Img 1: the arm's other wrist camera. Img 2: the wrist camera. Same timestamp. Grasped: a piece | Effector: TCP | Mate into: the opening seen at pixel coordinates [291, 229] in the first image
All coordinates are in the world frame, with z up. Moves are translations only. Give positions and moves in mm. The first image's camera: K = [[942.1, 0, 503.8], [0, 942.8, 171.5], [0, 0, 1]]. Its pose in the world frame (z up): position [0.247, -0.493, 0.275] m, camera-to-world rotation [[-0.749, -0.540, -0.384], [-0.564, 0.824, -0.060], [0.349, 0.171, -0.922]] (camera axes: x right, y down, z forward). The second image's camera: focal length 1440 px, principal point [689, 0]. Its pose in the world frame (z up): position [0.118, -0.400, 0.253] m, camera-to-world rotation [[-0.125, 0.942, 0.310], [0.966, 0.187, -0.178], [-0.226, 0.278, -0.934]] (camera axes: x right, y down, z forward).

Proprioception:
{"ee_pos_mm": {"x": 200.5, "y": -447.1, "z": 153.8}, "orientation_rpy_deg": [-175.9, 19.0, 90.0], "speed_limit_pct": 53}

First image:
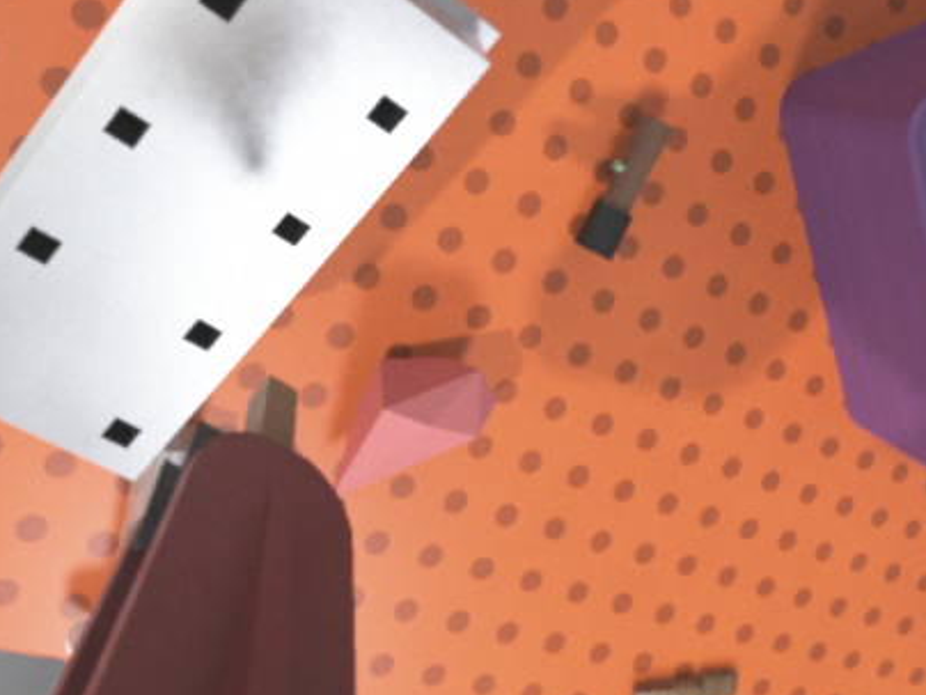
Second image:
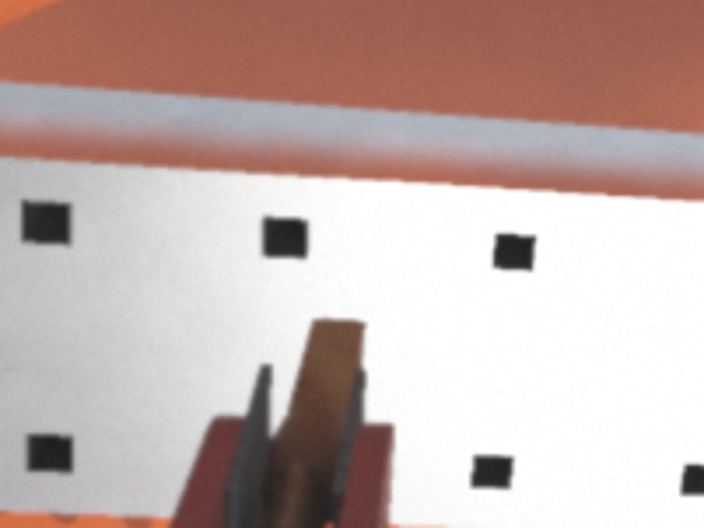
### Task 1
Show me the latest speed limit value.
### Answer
53%
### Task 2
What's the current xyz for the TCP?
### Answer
{"x": 200.5, "y": -447.1, "z": 153.8}
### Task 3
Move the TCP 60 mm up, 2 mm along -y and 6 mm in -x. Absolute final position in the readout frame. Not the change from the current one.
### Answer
{"x": 194.5, "y": -449.1, "z": 213.8}
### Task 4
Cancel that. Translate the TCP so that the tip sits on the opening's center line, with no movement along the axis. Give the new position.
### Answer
{"x": 206.3, "y": -456.5, "z": 157.0}
